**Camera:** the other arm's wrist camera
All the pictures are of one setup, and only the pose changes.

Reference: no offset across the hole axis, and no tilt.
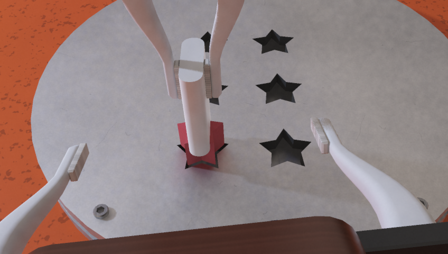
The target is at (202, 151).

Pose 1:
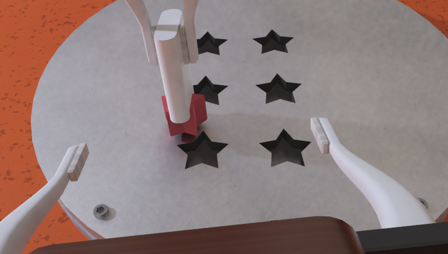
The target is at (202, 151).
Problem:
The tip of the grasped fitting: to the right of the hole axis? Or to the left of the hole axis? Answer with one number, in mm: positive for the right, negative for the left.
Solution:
-5.8
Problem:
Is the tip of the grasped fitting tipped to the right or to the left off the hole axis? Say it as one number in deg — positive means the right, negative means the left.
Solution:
1
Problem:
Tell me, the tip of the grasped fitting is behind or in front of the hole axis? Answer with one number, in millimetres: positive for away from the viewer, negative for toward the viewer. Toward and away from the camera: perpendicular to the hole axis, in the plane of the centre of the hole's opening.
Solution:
15.6
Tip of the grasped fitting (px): (186, 124)
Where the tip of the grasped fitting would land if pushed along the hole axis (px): (186, 127)

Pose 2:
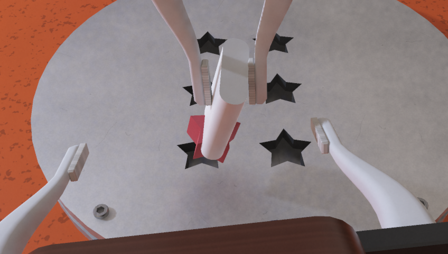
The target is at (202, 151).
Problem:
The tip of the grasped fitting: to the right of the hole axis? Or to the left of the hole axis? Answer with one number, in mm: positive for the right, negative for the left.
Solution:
3.3
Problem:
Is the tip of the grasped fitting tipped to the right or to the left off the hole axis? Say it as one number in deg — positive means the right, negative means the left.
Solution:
-11
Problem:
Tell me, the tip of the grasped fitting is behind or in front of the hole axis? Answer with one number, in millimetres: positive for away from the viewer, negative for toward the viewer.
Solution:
-8.9
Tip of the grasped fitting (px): (209, 143)
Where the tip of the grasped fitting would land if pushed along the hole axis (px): (211, 165)

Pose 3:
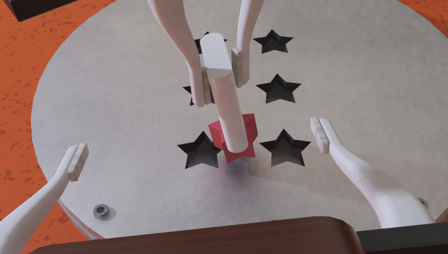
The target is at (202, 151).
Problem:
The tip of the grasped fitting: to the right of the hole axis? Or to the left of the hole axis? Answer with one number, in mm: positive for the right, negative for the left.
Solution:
15.6
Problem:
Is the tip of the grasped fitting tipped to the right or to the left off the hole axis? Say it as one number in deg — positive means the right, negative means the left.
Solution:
8
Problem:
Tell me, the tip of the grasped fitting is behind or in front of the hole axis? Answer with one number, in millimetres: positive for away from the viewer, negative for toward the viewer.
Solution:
-3.4
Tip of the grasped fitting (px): (237, 146)
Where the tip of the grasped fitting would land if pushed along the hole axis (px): (238, 154)

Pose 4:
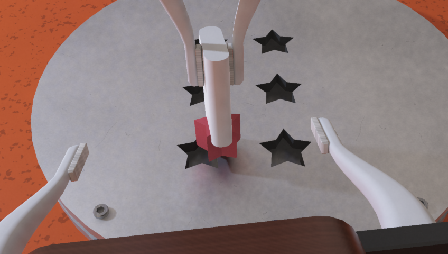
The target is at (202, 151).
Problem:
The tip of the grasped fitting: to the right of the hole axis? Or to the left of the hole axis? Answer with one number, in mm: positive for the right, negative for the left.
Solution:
7.8
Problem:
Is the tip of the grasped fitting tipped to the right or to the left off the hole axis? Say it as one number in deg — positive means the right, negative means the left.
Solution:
-1
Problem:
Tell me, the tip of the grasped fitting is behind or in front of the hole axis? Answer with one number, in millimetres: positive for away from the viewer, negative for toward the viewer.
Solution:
-1.9
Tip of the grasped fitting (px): (219, 147)
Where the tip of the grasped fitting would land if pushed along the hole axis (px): (220, 152)

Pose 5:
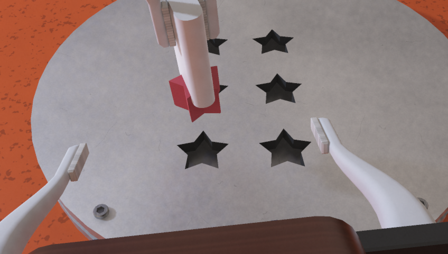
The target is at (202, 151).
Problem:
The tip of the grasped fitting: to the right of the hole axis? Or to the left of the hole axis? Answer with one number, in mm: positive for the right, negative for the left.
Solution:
1.3
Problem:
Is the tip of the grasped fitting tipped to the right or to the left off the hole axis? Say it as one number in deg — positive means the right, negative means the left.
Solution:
3
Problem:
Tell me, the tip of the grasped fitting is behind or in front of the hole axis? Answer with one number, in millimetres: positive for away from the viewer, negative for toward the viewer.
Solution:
1.7
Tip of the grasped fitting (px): (200, 103)
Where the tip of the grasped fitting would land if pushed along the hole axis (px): (204, 147)
